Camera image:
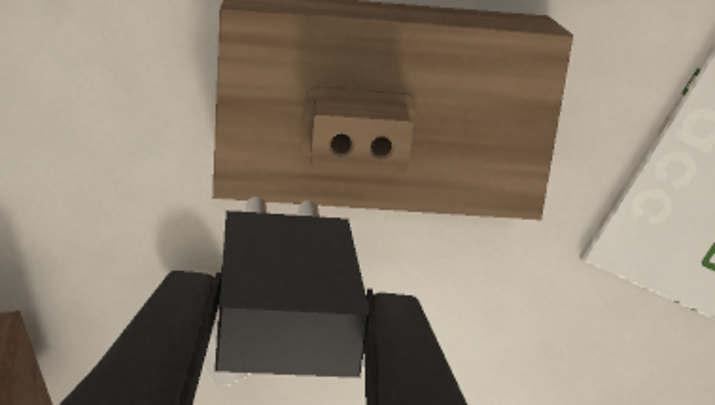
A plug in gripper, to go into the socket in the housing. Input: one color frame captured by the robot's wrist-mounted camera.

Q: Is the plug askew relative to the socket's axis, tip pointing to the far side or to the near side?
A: near side
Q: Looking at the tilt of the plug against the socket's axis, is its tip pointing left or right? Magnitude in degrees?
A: left, 4 degrees
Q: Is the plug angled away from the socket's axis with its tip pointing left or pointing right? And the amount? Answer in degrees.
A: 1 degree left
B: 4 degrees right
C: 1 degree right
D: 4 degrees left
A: D
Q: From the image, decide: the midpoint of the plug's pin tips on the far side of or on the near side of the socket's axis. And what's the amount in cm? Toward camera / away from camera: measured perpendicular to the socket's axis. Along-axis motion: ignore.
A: near side, 0.50 cm
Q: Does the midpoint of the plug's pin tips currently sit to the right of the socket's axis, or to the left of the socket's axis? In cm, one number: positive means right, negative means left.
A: -1.41
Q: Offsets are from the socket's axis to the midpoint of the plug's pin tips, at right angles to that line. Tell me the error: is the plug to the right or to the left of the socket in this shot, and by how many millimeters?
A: To the left, 14.1 millimeters
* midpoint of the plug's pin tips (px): [282, 208]
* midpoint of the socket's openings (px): [361, 145]
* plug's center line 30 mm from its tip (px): [289, 312]
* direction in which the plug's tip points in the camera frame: [-0.10, -0.36, 0.93]
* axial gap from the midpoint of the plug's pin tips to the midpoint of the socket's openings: 4.09 cm
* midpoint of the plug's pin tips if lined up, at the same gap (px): [375, 233]
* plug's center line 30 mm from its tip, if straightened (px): [274, 306]
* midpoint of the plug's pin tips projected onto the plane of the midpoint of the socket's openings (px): [289, 125]
